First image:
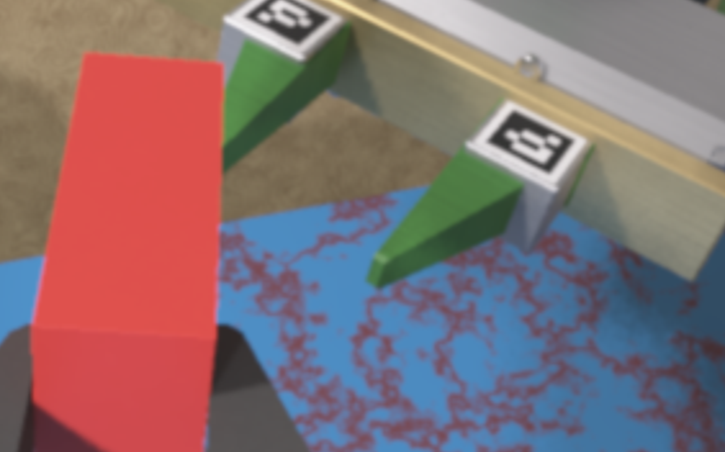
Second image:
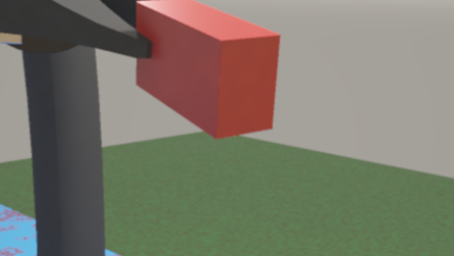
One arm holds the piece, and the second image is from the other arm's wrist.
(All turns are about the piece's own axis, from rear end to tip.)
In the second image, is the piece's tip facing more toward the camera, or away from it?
Toward
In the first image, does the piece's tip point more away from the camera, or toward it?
Away
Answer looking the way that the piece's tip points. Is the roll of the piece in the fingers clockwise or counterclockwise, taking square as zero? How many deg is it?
Clockwise, 5 deg
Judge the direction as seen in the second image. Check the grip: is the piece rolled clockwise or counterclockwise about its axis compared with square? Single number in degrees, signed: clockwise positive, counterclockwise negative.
-5
